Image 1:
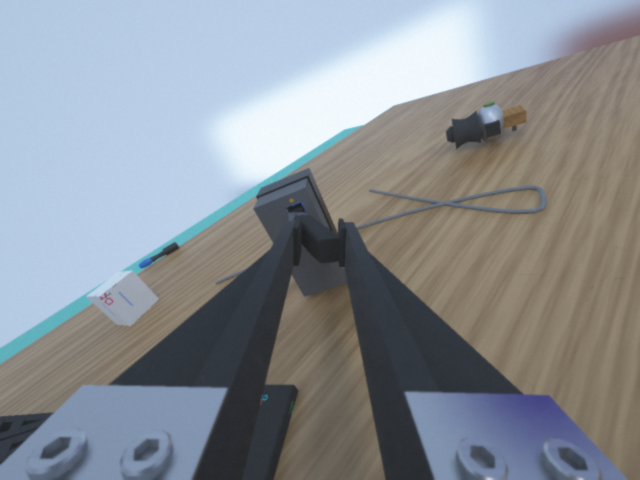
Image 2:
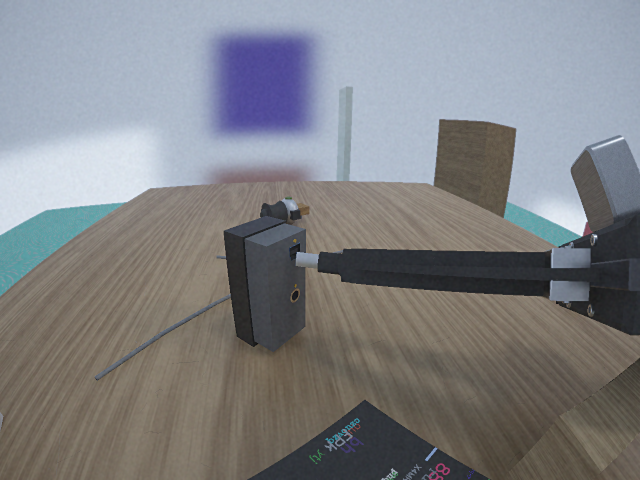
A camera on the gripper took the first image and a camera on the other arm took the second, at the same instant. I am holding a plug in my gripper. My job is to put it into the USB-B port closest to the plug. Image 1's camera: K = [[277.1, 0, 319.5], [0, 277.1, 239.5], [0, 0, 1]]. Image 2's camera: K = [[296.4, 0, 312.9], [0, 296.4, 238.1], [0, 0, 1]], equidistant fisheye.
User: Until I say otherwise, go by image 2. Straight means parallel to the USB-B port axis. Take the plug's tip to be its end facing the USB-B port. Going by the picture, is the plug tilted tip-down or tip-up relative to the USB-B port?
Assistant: tip-down

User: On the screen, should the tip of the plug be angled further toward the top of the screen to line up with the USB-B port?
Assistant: Yes

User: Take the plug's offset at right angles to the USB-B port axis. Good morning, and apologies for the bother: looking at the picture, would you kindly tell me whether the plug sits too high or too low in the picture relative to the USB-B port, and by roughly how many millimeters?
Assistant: Too low, by 3.2 mm

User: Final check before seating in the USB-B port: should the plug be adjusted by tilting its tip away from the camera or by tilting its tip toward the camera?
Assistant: It should be adjusted by tilting its tip 21° away from the camera.

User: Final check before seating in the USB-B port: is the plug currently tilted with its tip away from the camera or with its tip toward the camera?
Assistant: It is tilted with its tip 21° toward the camera.

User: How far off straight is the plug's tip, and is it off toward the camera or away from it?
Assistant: 21°, toward the camera
